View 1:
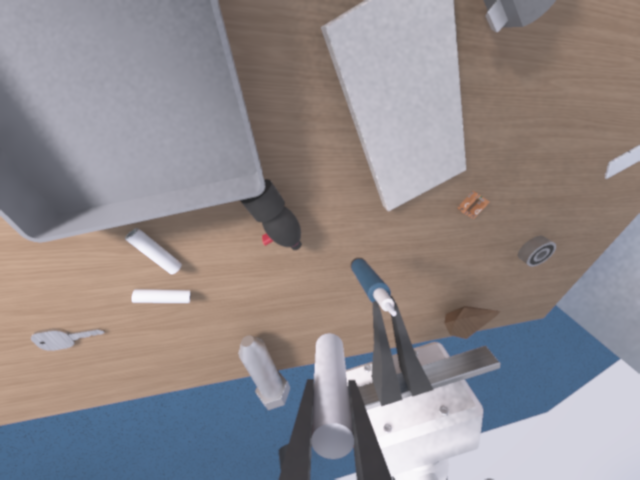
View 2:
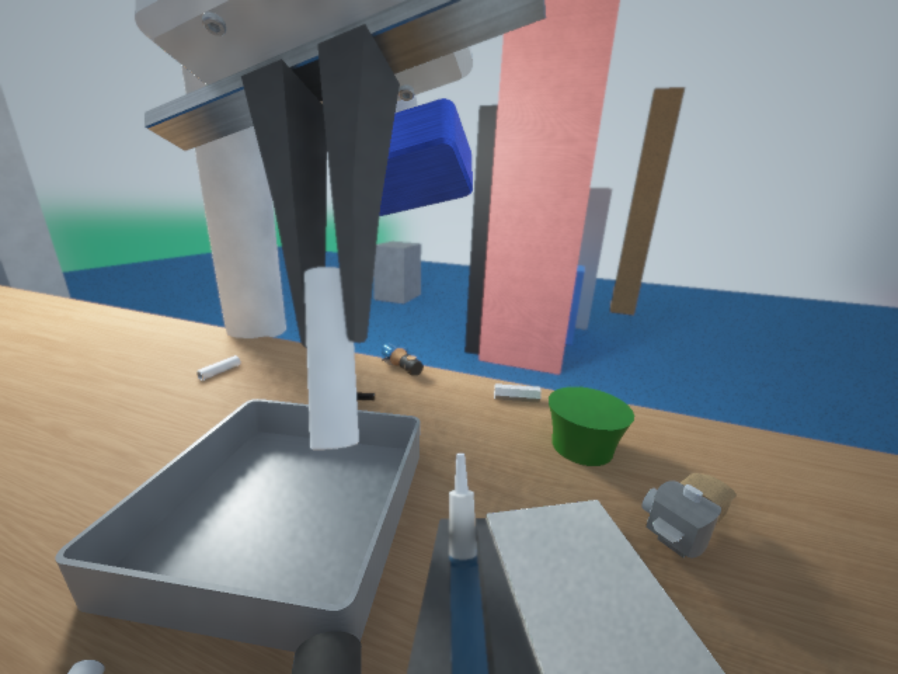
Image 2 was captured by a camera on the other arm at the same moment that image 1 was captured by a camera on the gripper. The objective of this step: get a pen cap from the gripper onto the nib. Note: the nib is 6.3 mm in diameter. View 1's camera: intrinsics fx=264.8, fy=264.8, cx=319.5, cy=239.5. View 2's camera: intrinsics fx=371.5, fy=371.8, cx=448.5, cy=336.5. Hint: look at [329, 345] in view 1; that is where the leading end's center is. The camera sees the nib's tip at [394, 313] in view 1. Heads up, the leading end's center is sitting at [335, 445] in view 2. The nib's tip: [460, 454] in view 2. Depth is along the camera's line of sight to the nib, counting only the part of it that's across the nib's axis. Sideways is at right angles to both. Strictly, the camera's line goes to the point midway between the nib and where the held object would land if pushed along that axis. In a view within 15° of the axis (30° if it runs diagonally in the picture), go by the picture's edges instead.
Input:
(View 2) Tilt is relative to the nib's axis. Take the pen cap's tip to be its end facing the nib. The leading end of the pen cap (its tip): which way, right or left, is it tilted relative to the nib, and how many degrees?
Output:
Right, 4°
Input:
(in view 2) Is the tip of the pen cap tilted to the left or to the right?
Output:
The tip is tilted to the right.
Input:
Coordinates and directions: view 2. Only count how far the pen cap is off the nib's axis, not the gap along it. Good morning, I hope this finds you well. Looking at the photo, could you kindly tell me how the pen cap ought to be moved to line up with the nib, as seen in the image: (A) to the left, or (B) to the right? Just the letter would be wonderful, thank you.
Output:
B
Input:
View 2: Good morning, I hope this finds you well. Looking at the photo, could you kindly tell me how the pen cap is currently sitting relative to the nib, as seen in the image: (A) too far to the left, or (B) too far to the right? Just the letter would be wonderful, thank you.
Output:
A
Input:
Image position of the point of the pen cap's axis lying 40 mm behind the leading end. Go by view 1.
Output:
[332, 434]
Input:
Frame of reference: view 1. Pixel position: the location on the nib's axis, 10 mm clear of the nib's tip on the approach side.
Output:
[402, 325]
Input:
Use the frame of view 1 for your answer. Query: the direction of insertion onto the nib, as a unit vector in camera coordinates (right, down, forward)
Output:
[-0.04, -0.16, 0.99]
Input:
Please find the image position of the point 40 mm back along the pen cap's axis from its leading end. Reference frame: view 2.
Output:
[328, 281]
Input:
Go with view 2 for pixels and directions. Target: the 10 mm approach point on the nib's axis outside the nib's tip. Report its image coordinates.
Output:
[459, 411]
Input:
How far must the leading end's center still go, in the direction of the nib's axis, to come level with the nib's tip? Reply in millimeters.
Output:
2.9 mm
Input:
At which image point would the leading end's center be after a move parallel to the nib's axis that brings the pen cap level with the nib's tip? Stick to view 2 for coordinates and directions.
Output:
[334, 458]
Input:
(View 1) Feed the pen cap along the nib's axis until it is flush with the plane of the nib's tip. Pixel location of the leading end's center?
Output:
[328, 341]
